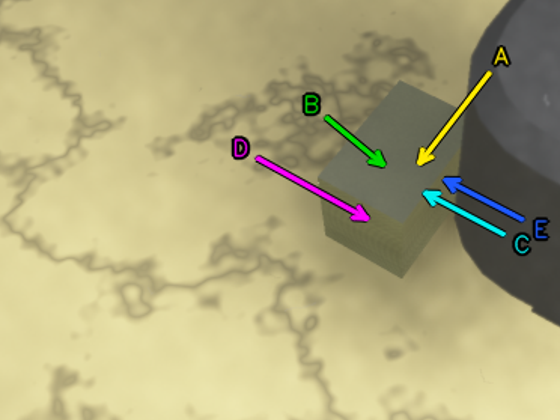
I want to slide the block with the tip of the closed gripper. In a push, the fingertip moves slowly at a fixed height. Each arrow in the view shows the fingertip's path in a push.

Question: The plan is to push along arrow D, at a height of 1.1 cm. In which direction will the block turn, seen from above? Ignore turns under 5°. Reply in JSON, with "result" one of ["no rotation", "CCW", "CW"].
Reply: {"result": "CCW"}
